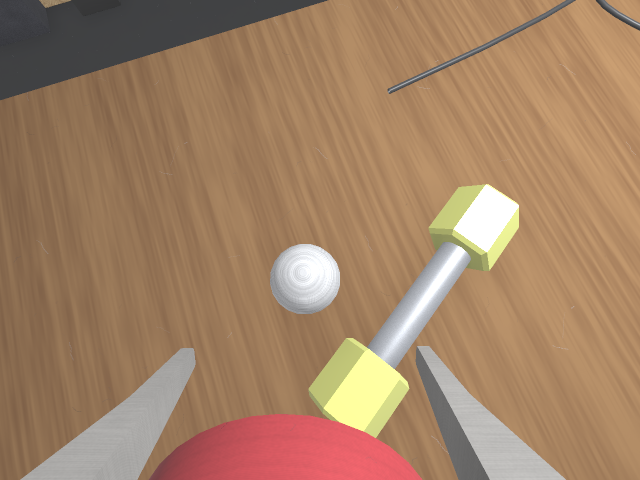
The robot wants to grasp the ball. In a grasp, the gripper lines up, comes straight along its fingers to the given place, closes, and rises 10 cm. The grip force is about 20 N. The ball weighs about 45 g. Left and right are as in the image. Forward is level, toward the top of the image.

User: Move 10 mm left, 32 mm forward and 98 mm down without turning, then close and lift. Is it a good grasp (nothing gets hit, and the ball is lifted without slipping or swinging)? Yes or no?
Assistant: No

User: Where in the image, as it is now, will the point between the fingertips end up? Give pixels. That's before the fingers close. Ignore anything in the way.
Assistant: (299, 304)

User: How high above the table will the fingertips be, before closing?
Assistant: 25 mm

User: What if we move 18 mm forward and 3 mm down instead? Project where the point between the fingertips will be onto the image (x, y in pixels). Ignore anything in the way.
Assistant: (305, 316)

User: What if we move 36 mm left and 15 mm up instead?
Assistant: (217, 356)

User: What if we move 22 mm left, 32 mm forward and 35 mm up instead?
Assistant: (242, 272)

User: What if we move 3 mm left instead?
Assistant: (298, 355)
